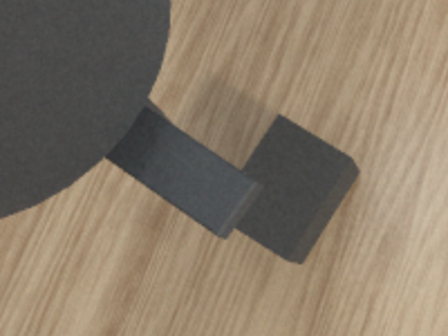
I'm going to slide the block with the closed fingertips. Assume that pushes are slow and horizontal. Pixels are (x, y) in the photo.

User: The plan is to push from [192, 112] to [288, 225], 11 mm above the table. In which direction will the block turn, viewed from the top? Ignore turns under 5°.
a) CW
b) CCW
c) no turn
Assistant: b
